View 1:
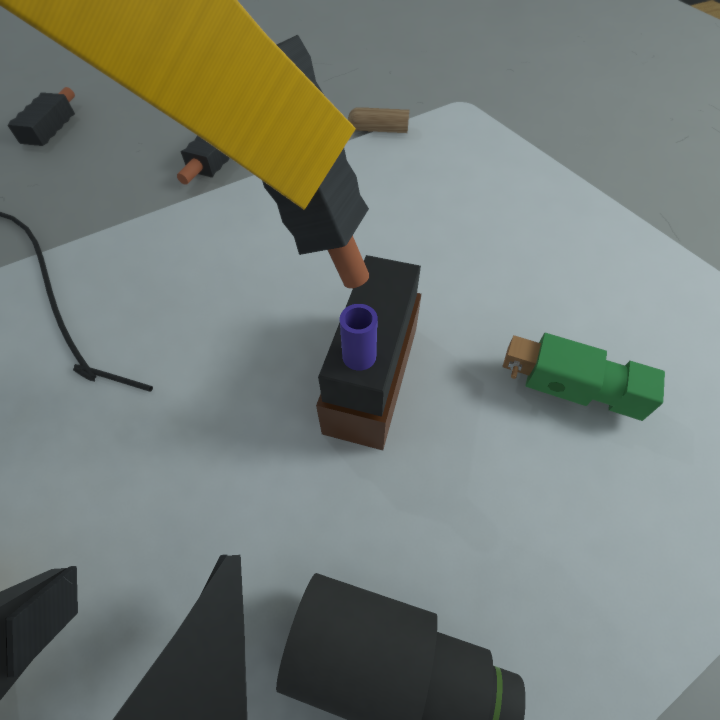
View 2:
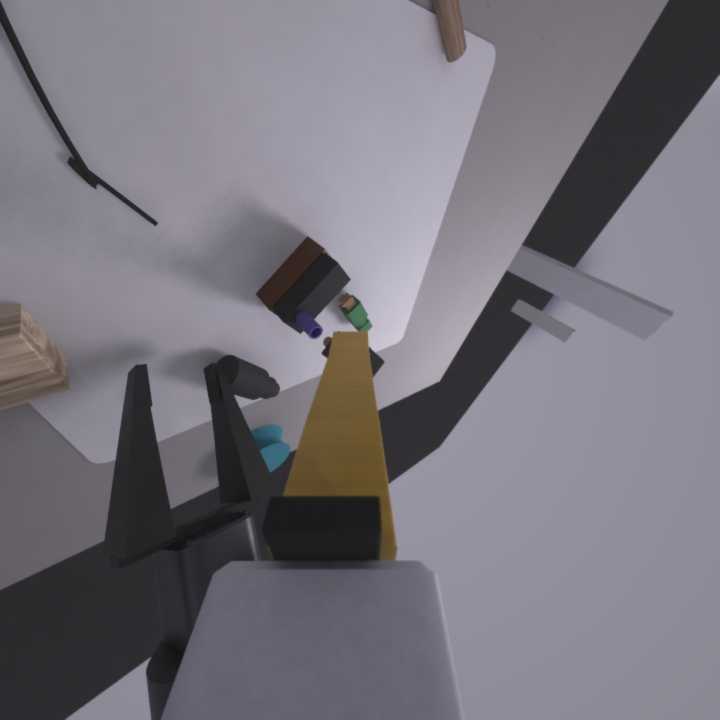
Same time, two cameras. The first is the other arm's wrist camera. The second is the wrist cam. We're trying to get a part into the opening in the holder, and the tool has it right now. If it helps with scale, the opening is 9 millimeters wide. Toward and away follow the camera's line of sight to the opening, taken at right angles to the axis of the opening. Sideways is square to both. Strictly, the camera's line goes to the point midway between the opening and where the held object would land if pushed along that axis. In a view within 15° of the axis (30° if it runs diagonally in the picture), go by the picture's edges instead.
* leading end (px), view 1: (356, 280)
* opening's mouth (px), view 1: (358, 318)
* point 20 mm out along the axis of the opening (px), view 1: (357, 274)
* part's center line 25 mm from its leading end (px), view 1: (322, 203)
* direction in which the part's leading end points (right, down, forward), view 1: [0.36, 0.71, 0.61]
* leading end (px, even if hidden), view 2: (328, 341)
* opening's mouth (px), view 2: (316, 332)
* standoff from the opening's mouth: 15 mm
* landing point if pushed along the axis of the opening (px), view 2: (317, 330)
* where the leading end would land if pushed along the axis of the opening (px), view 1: (357, 313)
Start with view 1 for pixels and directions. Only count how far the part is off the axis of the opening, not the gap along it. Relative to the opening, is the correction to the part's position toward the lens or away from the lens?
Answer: Toward the lens
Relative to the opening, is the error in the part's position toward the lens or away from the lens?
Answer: Away from the lens
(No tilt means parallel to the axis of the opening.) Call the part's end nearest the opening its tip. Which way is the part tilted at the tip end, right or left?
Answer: Right
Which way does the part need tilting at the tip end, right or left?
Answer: Left
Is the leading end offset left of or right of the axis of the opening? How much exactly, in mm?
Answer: 0 mm
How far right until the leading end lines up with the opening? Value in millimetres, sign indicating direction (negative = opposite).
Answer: 0
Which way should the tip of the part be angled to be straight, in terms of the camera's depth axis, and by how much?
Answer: Away from the camera, 16°
